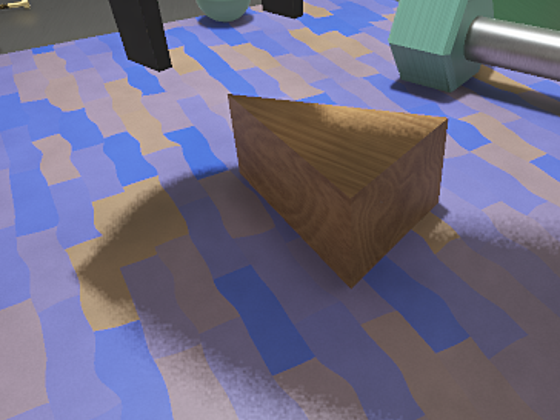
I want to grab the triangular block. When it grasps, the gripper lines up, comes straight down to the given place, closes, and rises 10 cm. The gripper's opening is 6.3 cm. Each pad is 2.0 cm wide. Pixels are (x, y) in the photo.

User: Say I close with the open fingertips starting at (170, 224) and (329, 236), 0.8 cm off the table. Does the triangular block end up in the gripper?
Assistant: No.
